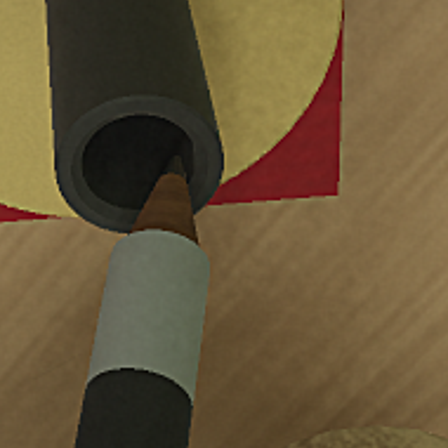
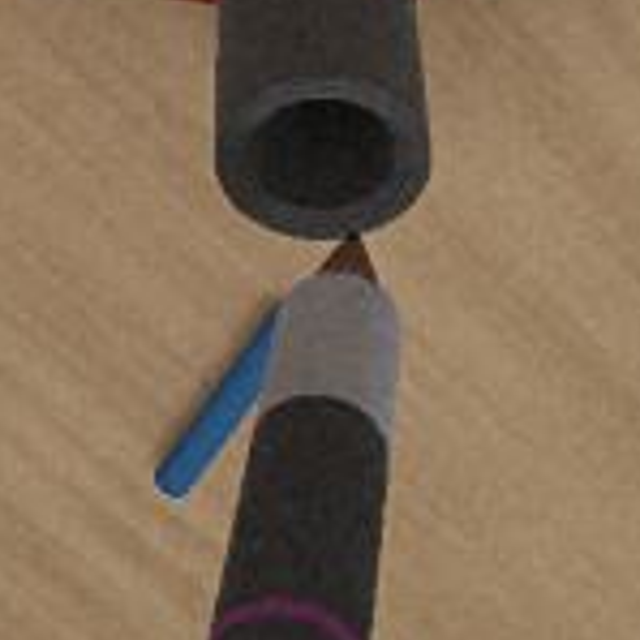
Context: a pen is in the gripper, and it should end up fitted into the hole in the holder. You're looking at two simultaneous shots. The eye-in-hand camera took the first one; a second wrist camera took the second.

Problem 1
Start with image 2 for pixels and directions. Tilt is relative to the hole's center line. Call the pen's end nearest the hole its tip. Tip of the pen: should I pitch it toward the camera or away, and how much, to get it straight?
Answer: Toward, 15°
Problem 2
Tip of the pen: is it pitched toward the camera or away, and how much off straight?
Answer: Away, 15°
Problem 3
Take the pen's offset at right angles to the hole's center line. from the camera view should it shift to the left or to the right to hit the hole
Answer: to the left
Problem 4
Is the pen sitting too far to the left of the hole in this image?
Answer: No
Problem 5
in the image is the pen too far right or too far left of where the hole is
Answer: too far right
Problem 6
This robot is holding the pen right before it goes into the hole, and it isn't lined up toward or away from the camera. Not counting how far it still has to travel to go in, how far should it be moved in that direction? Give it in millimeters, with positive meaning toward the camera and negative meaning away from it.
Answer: +4.6 mm
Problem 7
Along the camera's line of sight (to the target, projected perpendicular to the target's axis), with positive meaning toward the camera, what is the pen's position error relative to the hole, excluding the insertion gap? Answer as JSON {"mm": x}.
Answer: {"mm": -4.6}
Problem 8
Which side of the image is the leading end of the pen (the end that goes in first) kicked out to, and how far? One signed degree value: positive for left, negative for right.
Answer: -6°
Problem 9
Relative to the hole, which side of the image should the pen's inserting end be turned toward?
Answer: Left
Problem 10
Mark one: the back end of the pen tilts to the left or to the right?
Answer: left
